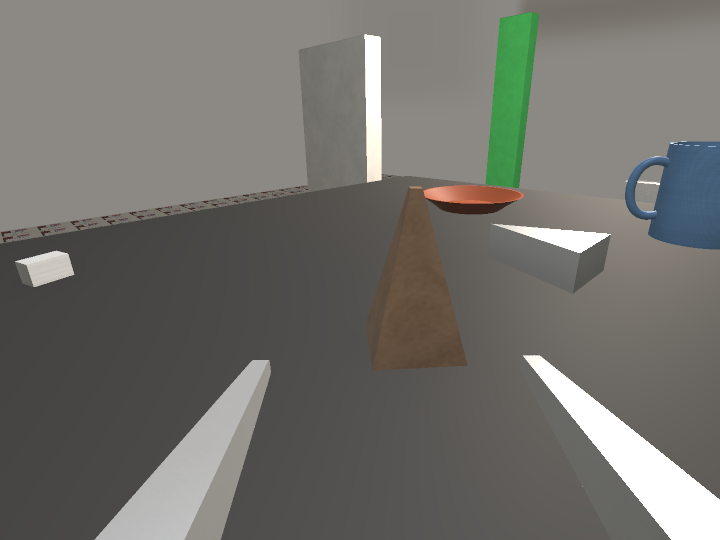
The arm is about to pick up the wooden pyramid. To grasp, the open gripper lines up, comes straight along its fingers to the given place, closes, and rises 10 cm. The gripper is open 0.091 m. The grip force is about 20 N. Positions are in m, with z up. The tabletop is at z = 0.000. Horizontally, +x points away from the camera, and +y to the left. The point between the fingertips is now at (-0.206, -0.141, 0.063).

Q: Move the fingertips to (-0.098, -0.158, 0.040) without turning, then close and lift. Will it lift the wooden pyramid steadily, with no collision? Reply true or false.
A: true

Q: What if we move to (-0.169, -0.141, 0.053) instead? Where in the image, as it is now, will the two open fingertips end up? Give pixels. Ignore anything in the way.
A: (289, 336) and (487, 333)

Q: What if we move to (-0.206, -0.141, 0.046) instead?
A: (274, 404) and (515, 400)
